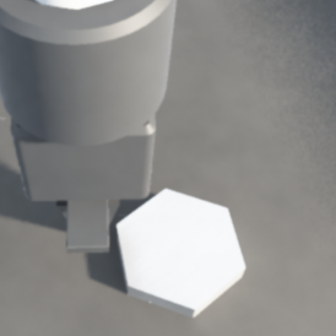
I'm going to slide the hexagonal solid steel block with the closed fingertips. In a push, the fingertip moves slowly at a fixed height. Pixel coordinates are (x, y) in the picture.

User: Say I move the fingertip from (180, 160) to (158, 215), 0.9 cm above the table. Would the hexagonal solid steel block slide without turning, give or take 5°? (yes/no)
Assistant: no
